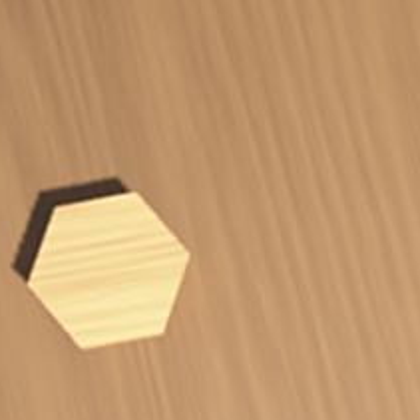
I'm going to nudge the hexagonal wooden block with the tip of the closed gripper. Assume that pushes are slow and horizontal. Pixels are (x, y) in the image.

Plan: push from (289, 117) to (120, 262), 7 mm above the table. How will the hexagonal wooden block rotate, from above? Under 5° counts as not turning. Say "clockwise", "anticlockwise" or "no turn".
no turn
